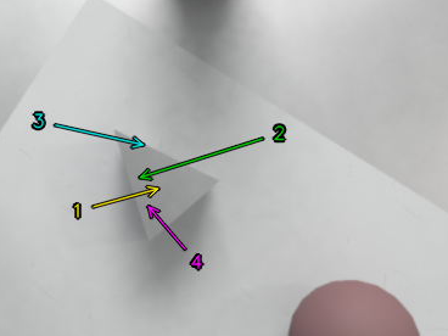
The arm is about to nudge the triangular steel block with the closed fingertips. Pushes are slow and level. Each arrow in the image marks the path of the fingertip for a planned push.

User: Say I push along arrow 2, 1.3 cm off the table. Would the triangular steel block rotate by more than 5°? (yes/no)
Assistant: yes
